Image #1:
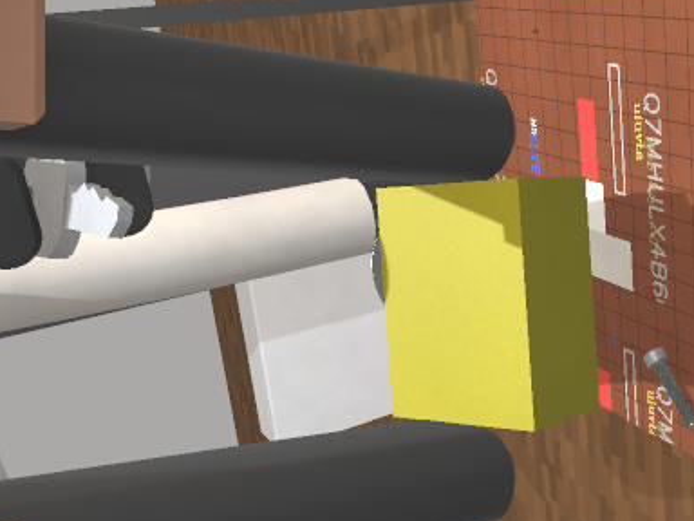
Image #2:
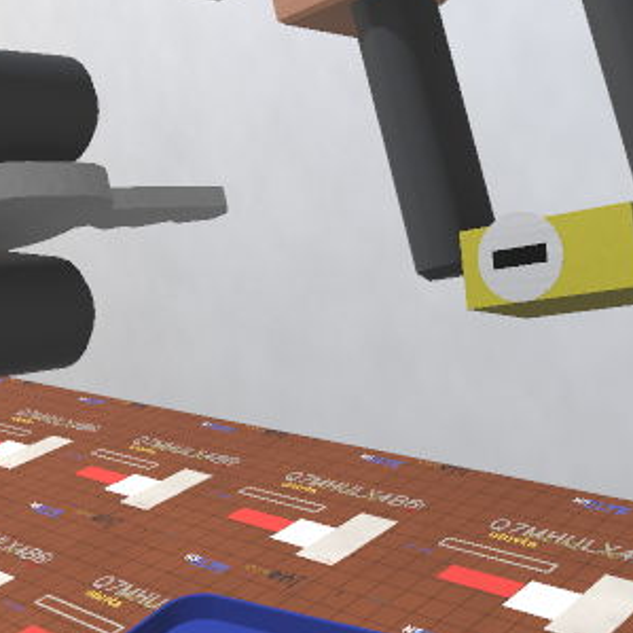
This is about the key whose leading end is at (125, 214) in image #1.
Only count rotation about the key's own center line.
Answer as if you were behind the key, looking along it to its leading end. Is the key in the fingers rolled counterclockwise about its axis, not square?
yes

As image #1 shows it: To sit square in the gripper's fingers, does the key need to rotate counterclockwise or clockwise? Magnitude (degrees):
20 deg counterclockwise

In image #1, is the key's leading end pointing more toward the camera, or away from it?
toward
